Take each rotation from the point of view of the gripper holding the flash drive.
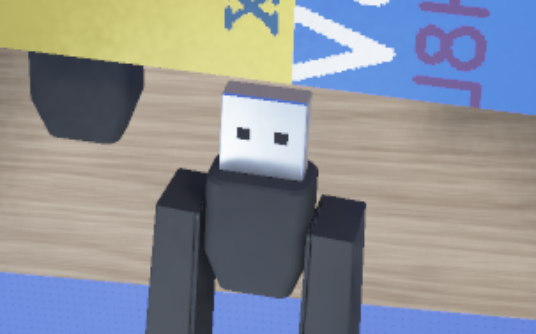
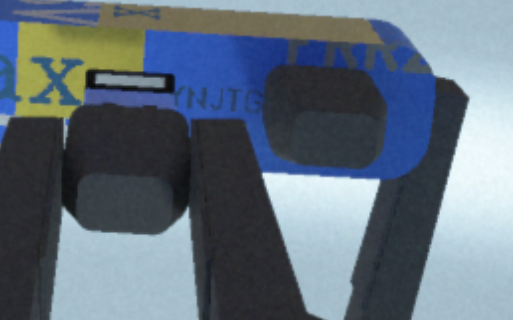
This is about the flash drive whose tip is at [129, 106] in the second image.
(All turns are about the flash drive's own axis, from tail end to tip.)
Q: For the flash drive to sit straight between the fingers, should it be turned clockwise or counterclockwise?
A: counterclockwise
